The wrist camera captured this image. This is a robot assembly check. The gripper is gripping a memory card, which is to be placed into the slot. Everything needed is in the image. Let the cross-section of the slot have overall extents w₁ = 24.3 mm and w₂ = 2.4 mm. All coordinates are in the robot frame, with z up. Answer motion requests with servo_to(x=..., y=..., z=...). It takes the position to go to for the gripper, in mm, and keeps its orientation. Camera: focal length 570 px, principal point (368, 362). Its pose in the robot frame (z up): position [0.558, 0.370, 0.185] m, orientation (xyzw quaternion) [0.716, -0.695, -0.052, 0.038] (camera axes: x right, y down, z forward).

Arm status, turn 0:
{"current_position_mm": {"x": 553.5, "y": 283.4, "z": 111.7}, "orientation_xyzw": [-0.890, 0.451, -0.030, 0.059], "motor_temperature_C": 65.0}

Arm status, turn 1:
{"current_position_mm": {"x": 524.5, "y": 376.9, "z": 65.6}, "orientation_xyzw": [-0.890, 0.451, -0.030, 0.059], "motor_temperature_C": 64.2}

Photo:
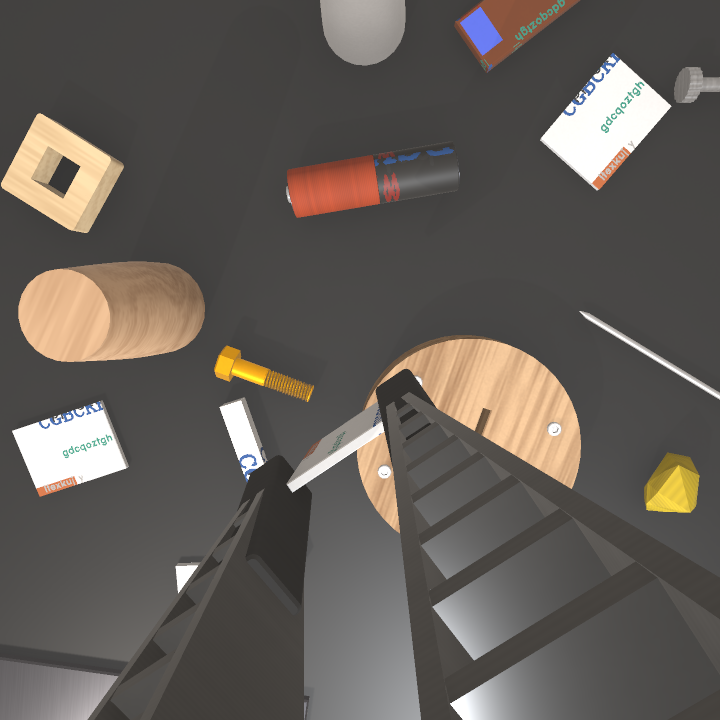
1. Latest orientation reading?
[-0.890, 0.451, -0.030, 0.059]
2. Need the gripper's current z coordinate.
65.6
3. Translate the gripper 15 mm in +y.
servo_to(x=524.5, y=391.9, z=65.6)
